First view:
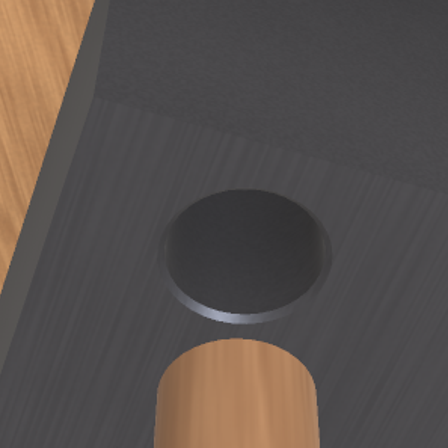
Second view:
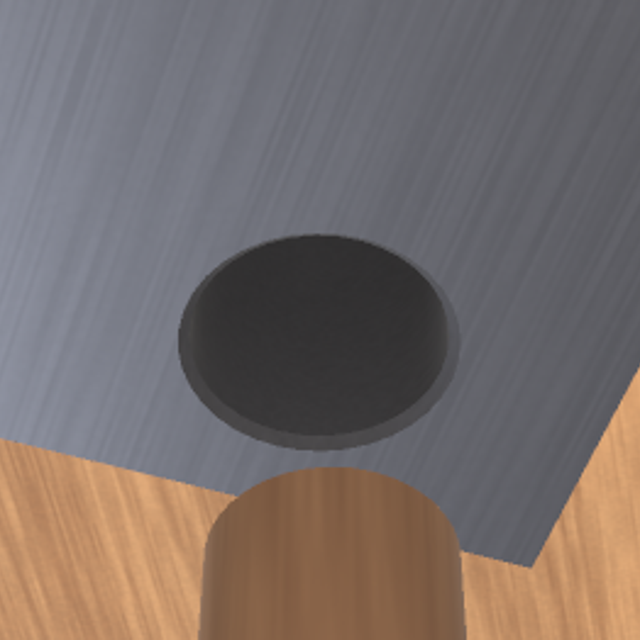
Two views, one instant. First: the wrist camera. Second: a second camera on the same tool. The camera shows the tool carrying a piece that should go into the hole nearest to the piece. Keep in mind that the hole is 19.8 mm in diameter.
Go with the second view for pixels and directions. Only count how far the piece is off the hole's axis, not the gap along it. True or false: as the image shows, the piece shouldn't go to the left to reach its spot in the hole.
False
